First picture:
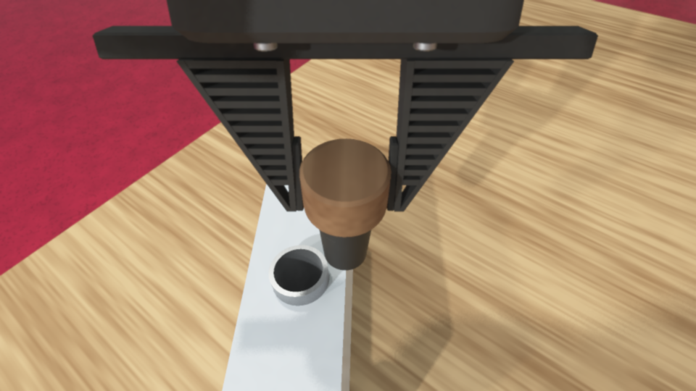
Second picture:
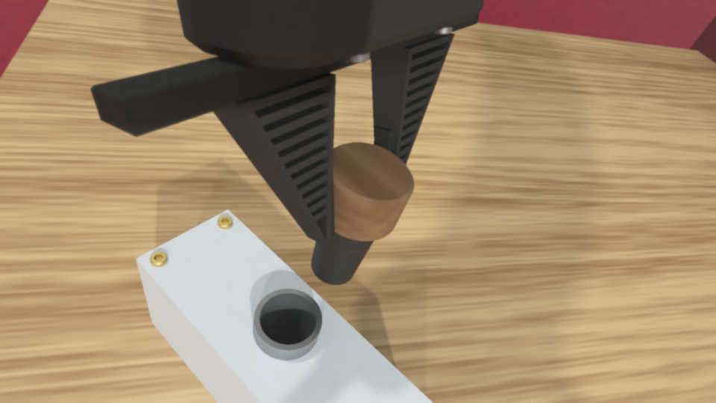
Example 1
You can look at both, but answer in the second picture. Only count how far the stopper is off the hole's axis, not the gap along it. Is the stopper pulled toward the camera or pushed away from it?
pushed
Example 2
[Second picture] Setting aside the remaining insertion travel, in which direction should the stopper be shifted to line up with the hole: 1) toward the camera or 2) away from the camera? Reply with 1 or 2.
1
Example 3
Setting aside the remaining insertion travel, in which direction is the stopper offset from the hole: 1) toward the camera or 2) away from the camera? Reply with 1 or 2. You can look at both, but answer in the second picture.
2
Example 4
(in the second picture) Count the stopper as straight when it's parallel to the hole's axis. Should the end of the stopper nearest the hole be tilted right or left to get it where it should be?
right
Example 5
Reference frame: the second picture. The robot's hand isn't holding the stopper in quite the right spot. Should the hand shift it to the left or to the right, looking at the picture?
It should shift it to the left.
